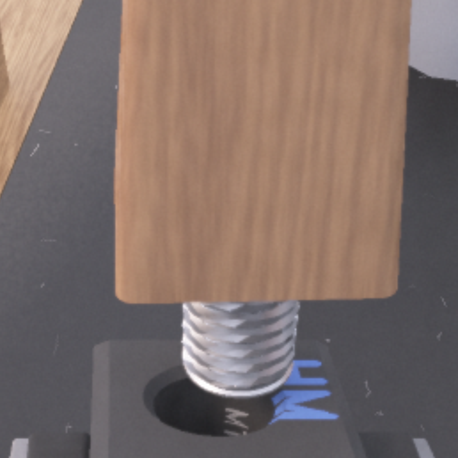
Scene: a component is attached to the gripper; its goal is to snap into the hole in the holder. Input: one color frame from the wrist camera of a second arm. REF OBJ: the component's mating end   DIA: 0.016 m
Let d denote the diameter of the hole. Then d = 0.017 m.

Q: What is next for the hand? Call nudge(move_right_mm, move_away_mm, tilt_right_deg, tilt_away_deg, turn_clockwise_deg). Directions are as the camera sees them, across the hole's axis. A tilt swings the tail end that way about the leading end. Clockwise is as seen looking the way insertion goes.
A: nudge(-3.0, -5.2, 0, 11, 0)
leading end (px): [237, 364]
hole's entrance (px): [214, 397]
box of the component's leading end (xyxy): [187, 332, 289, 398]
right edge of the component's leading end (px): [289, 367]
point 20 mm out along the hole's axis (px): [220, 266]
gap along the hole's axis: 2.5 mm
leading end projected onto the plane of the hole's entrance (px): [237, 379]
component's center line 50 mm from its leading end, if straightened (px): [257, 9]
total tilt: 11°
